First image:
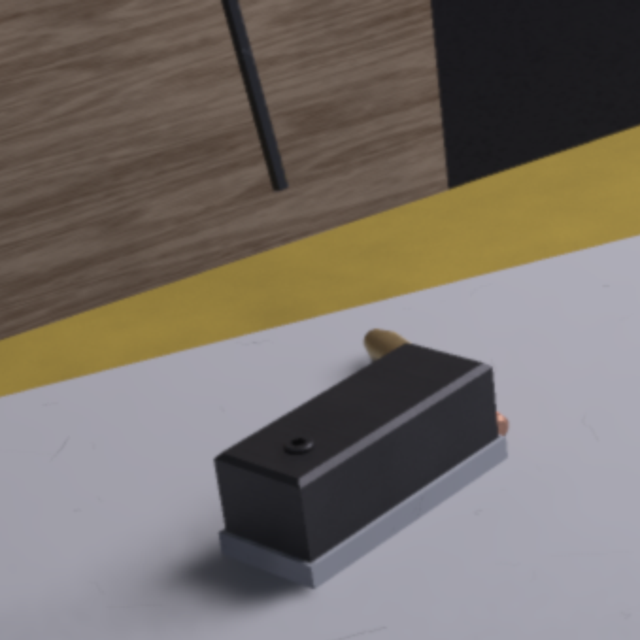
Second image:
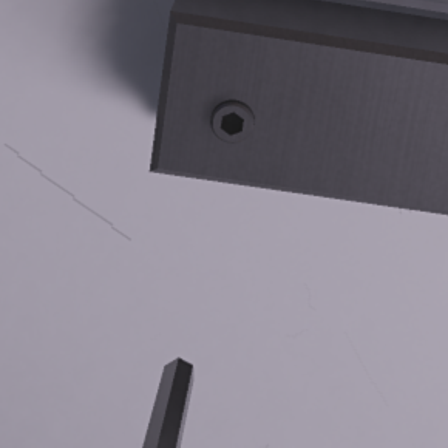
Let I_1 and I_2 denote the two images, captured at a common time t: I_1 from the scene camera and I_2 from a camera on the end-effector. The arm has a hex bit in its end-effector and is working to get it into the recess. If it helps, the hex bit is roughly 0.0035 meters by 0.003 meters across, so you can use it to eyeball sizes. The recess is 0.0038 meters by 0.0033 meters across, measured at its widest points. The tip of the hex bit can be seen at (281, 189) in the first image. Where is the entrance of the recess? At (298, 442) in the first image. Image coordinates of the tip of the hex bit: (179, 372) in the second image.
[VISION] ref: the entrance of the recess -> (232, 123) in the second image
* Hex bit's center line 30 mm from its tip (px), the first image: (240, 38)
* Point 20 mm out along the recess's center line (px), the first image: (285, 357)
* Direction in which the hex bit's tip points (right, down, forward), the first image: [0.26, 0.90, 0.35]
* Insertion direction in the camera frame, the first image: [0.12, 0.86, 0.49]
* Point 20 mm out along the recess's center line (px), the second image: (219, 178)
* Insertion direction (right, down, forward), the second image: [-0.02, -0.27, 0.96]
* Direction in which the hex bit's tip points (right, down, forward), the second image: [-0.06, -0.08, 0.99]
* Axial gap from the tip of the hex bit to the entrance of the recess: 57.7 mm
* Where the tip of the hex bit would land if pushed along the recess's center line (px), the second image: (227, 158)
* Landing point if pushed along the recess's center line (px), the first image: (317, 448)
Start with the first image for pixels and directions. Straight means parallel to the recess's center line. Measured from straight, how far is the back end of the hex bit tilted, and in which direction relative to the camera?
9°, away from the camera
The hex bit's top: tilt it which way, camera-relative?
Toward the camera.
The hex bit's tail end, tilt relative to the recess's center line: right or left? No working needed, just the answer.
Left
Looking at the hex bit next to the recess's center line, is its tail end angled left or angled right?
Left
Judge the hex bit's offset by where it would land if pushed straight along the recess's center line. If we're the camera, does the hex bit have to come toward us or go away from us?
away from us
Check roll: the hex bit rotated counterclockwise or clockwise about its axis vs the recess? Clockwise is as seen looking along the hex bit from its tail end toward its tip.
Counterclockwise
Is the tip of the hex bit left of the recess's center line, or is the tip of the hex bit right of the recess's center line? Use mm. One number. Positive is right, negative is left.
+3.8
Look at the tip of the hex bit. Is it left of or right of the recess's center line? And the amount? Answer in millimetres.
Right, 3.8 mm
